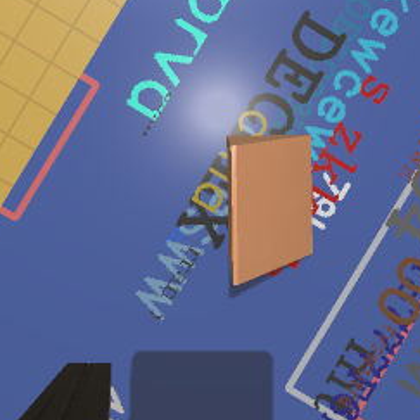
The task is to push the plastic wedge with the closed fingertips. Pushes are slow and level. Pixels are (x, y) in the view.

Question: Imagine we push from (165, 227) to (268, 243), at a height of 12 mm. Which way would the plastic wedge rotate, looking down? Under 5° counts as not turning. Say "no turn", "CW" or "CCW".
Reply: CCW
